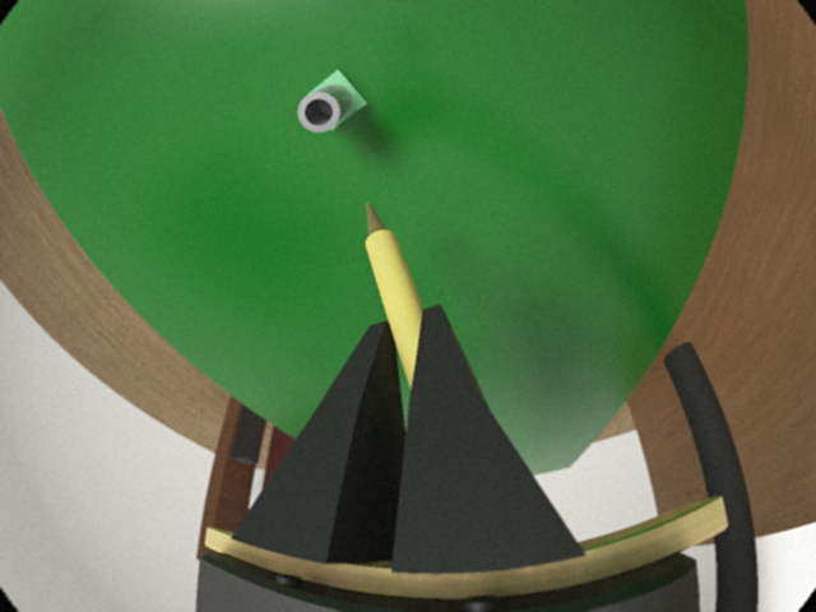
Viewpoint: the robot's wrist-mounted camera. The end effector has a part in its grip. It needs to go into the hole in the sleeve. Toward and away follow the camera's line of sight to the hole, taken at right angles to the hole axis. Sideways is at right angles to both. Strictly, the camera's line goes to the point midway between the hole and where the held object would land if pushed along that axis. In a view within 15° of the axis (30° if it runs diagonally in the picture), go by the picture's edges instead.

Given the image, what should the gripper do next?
Swing the part's rear end 20° to the left, pivoting on its tip. Shift the part 34.1 mm to the left and 21.9 mm toward the viewer. Then push it straight in.
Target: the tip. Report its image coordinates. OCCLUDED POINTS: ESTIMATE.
[368, 203]
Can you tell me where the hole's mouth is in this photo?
[318, 112]
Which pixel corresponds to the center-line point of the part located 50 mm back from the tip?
[404, 309]
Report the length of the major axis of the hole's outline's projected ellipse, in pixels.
28 px
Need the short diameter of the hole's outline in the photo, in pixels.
27 px
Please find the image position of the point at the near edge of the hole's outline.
[324, 100]
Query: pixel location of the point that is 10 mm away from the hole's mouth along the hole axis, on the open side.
[311, 118]
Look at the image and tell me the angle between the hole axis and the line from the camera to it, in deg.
18°
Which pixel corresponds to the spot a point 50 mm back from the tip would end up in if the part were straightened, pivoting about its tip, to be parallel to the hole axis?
[349, 293]
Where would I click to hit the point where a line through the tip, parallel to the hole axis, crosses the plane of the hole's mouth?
[370, 194]
